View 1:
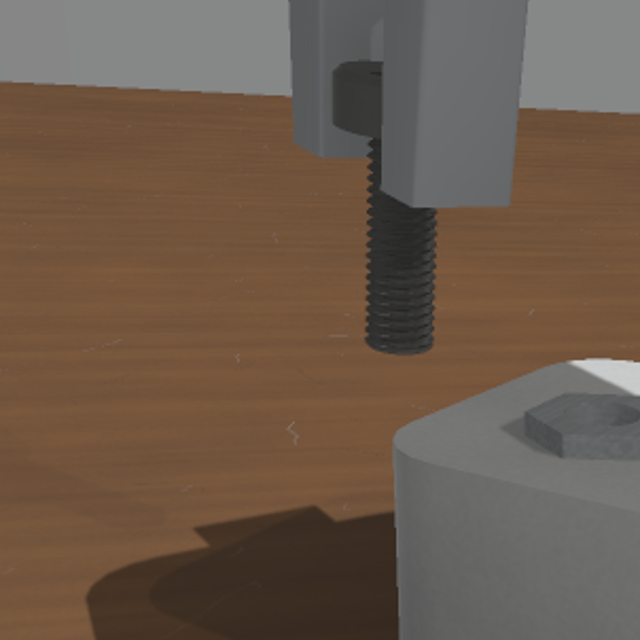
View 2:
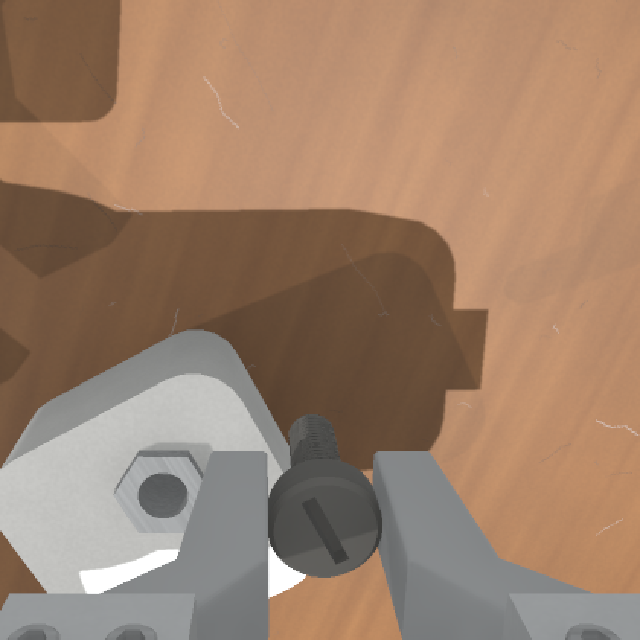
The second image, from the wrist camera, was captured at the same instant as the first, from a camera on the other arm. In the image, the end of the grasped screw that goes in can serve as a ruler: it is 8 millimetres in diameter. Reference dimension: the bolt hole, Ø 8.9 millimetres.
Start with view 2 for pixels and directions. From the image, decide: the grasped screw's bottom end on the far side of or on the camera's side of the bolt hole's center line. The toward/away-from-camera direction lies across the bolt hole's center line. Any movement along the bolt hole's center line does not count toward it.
Camera's side

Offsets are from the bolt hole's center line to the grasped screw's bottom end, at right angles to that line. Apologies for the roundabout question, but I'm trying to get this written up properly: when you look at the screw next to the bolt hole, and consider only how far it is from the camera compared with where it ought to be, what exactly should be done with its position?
Move it farther from the camera

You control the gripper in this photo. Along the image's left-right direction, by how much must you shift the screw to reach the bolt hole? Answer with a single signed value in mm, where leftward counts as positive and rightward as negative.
+26.3 mm

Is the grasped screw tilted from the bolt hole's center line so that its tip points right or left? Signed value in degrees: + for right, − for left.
4

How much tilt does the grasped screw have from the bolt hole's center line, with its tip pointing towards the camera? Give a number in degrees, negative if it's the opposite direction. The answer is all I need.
1

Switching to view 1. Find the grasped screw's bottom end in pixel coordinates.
(399, 344)

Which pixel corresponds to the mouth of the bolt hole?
(602, 413)

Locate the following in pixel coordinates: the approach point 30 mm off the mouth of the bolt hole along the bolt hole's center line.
(609, 144)

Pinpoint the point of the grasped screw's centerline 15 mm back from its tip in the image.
(402, 221)

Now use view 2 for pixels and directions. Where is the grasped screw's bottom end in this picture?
(311, 434)

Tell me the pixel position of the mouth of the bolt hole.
(163, 496)

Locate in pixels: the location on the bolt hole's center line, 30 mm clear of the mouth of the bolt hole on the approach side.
(150, 593)

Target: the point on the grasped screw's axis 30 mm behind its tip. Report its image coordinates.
(324, 525)

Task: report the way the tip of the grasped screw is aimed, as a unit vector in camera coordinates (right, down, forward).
[0.00, -0.37, 0.93]

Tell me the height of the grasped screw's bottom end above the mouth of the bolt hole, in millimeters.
2.8 mm

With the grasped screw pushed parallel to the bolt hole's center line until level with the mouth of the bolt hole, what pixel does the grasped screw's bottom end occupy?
(309, 428)

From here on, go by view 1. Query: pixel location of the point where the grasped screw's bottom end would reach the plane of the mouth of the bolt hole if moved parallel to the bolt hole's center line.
(400, 367)
